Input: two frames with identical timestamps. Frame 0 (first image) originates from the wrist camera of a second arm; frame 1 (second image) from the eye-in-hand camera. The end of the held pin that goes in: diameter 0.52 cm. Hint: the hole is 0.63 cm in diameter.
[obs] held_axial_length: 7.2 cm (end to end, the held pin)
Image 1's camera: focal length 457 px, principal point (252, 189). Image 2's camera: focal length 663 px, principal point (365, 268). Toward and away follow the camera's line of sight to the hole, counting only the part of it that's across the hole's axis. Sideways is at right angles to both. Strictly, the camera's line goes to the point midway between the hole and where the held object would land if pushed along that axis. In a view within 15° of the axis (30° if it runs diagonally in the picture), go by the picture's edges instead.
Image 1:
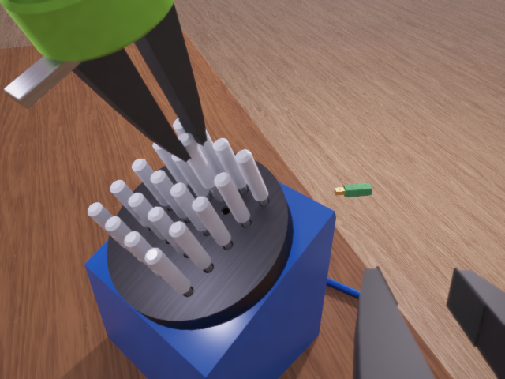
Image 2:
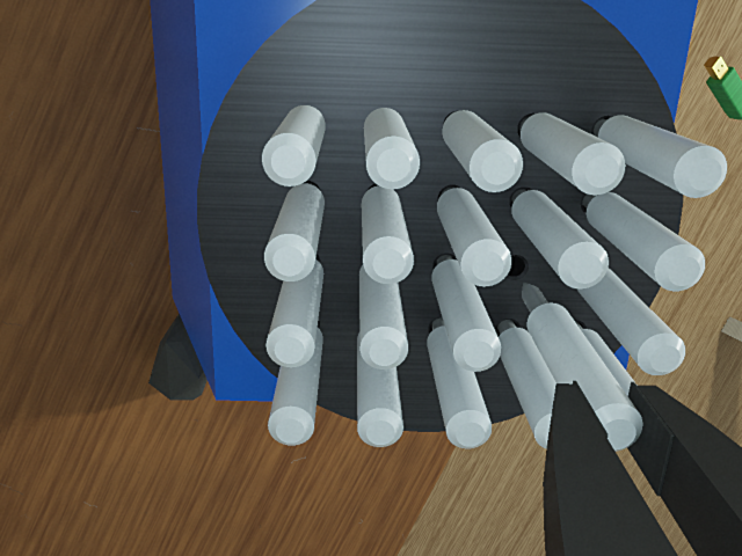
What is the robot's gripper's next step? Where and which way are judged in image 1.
It's lined up and straight, so push it straight in.
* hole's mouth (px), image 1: (225, 210)
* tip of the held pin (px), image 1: (221, 202)
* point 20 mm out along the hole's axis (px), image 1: (216, 195)
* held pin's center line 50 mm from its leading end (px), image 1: (196, 159)
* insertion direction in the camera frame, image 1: [0.27, 0.56, 0.79]
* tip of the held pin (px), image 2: (524, 283)
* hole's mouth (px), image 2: (515, 267)
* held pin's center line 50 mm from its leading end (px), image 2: (580, 374)
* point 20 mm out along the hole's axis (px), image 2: (532, 293)
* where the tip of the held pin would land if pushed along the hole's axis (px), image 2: (515, 269)
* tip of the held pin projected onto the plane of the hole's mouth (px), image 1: (226, 210)
